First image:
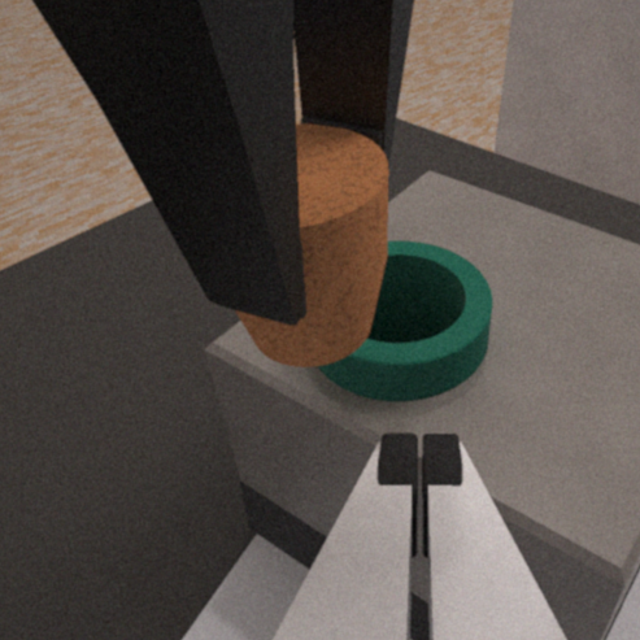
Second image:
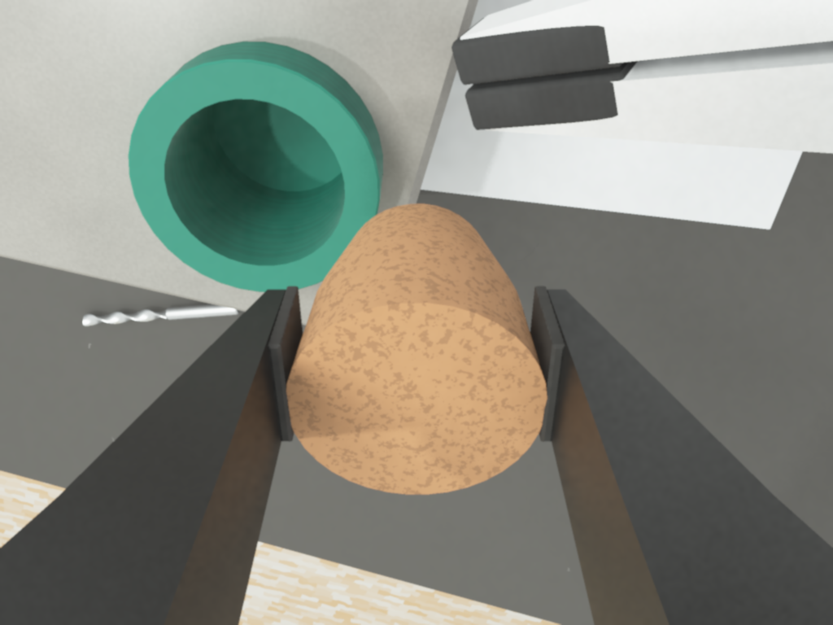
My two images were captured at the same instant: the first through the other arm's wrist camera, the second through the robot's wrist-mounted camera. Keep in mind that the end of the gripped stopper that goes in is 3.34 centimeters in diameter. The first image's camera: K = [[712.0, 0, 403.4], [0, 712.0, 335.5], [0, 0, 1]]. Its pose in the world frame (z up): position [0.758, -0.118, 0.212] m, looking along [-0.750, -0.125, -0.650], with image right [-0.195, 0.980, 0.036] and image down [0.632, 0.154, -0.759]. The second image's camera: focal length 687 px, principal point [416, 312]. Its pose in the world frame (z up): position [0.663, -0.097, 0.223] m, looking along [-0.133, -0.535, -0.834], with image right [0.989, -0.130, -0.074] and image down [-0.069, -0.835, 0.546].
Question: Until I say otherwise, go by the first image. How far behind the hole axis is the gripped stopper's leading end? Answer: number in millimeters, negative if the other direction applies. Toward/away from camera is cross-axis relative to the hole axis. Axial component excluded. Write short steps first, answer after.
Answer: The first image: leading end at [312, 324], hole at [398, 296]
The second image: leading end at [417, 266], hole at [255, 188]
Let g be the gap along the axis, d the offset away from the first image's camera, and s the offset to the right in the first image
s ≈ -20.2 mm
In the first image it looks -5.8 mm out along the axis: 0.76 g + 0.65 d + 0.05 s = -5.8
In the second image it looks 31.0 mm across the axis (right is positive): -0.59 d - 0.81 s = 31.0
Solving: g = 14.9 mm, d = -24.8 mm
=> -24.8
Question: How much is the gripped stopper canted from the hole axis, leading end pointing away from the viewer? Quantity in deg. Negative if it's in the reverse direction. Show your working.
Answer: If it were straight, the gripped stopper would be seen about 47° from end-on
It's seen about 48° from end-on
Its rear end leans 48 - 47 = 1° away from the viewer, so its leading end points toward the viewer
=> -1
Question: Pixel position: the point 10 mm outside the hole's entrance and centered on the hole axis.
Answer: [398, 264]
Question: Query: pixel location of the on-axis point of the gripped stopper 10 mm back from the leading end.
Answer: [306, 287]
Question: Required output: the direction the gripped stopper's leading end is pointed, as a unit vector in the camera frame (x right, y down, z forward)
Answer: [0.03, 0.73, 0.69]
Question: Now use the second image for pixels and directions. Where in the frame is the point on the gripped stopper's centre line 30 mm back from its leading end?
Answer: [416, 377]
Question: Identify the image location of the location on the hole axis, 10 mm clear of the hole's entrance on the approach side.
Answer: [244, 211]
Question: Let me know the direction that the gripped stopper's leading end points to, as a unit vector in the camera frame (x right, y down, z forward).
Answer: [0.01, -0.58, 0.81]
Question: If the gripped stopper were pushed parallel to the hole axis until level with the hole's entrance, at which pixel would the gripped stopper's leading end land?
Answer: [417, 227]
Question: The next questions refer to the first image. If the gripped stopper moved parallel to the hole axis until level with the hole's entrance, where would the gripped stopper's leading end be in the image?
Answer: [318, 373]
